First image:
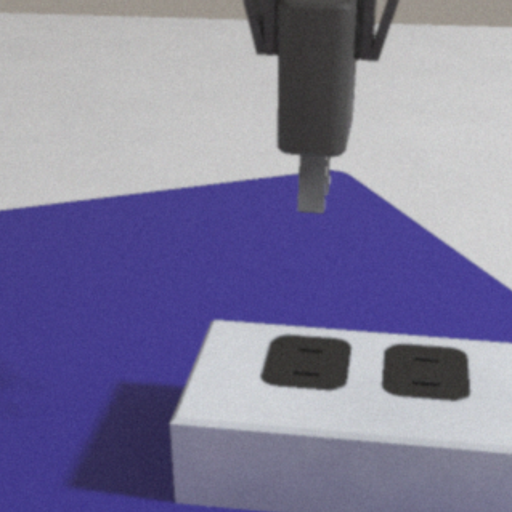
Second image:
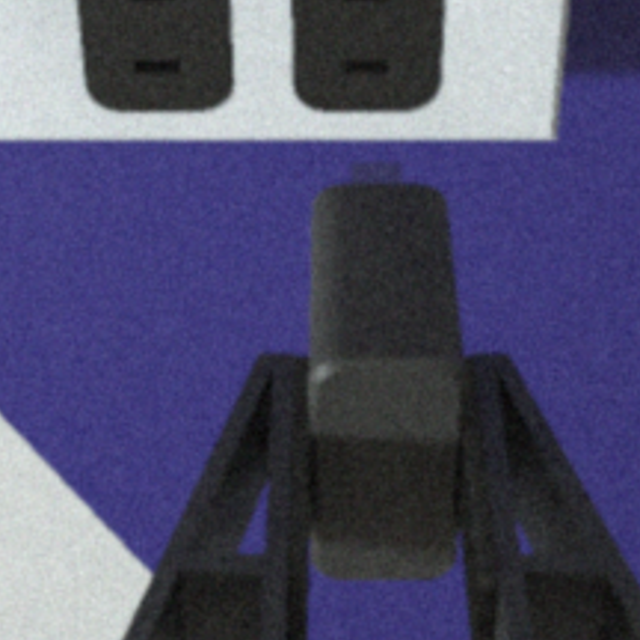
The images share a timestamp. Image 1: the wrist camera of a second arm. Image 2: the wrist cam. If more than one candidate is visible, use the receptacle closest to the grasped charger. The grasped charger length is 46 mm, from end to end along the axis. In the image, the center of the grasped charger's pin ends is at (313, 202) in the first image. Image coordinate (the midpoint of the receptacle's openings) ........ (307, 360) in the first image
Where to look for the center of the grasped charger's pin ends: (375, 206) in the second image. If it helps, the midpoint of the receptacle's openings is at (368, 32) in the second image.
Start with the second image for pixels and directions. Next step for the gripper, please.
It's lined up and straight, so slide it straight in.
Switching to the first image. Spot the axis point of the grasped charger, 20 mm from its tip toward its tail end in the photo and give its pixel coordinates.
(317, 118)
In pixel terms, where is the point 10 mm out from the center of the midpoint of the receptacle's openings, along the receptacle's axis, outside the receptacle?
(308, 328)
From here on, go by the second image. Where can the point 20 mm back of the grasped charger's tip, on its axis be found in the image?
(379, 309)
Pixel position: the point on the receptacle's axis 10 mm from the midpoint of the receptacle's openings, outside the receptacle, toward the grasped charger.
(369, 66)
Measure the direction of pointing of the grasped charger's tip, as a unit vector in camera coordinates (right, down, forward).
[0.00, -0.51, 0.86]
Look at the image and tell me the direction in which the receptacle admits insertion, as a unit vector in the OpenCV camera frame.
[0.00, -0.51, 0.86]
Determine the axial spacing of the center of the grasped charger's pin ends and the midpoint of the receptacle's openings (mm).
44.3
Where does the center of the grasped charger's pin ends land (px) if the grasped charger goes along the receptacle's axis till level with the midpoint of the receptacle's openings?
(368, 32)
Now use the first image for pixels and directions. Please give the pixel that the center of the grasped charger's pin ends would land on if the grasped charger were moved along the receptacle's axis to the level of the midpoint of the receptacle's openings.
(307, 361)
